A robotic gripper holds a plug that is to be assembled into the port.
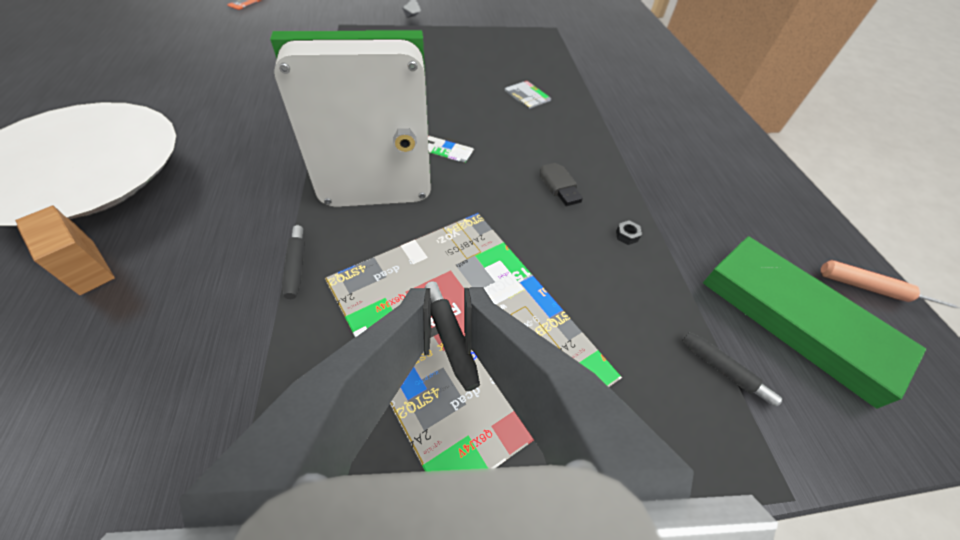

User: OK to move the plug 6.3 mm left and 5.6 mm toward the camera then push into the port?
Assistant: Not yet. Swing the plug's rear end 14° left, pivoting on its tip. Then make that move, and push it straight in.
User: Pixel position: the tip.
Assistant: [430, 284]
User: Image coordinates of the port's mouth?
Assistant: [405, 143]
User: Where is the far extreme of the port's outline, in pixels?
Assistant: [405, 147]
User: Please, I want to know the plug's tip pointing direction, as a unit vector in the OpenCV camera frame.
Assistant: [-0.38, -0.75, 0.53]
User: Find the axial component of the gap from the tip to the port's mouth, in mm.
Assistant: 89.4 mm
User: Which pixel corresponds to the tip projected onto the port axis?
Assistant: [414, 277]
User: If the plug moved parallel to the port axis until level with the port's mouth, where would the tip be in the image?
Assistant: [417, 151]
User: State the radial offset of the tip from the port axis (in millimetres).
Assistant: 8.4 mm
